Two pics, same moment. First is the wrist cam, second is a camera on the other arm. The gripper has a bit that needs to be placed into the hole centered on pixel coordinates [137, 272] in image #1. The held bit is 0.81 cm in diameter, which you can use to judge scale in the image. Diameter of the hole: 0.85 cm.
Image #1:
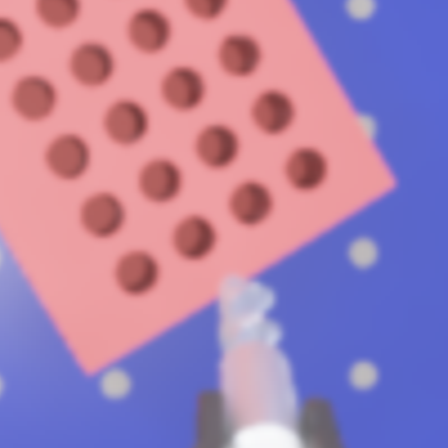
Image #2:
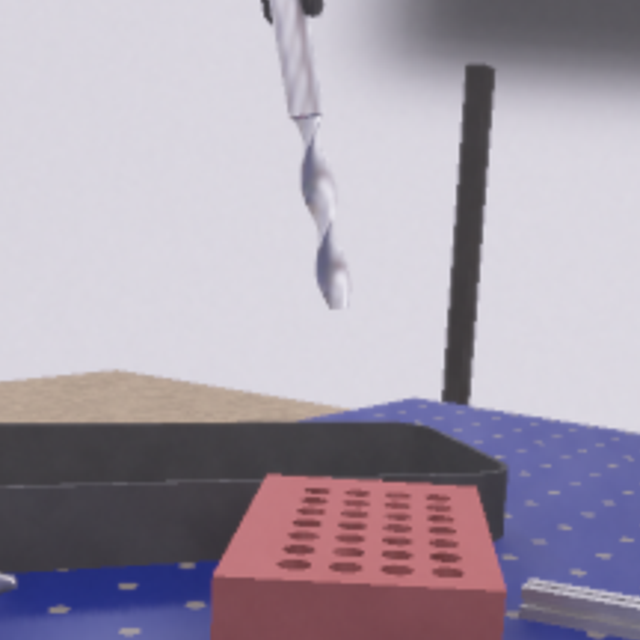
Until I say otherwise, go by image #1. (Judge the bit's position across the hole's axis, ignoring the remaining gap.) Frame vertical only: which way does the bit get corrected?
Toward the bottom
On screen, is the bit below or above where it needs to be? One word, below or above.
above
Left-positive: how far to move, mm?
8.1 mm
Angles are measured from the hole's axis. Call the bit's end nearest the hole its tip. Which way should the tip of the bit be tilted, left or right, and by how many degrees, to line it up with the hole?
Left, 9.7 degrees
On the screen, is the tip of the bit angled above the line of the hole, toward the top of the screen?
Yes
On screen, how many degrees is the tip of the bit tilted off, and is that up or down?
7.8°, up
